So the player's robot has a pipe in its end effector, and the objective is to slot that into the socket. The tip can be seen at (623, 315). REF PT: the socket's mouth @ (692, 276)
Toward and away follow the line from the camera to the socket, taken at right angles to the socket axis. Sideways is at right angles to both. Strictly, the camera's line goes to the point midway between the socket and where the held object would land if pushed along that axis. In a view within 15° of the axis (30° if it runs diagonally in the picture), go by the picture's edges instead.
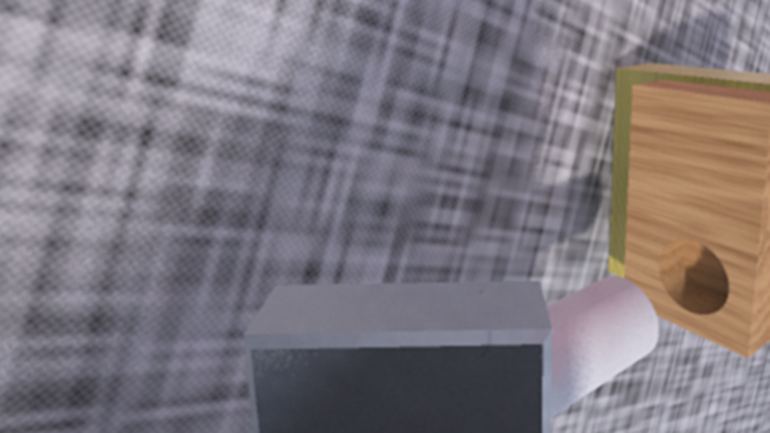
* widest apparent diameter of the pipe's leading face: 87 px
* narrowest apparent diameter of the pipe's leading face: 57 px
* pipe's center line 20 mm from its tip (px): (561, 350)
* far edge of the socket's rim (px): (666, 291)
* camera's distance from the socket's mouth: 16.0 cm
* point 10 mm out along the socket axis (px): (669, 289)
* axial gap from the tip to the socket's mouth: 27.8 mm
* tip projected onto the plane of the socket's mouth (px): (691, 276)
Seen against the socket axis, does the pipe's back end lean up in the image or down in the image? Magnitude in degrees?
0°
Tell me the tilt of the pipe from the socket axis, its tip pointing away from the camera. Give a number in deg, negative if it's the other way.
0
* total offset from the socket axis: 0.0 mm
